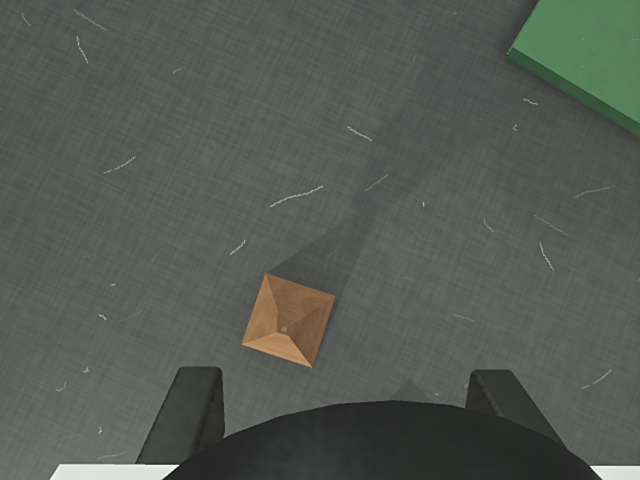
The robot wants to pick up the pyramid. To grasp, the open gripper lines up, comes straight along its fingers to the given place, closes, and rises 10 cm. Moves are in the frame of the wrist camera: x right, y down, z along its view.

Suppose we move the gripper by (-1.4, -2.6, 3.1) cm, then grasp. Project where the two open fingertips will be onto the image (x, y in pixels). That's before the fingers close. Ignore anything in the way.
(201, 283) and (390, 286)

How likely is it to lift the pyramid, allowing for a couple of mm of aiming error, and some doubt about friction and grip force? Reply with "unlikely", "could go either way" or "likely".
could go either way
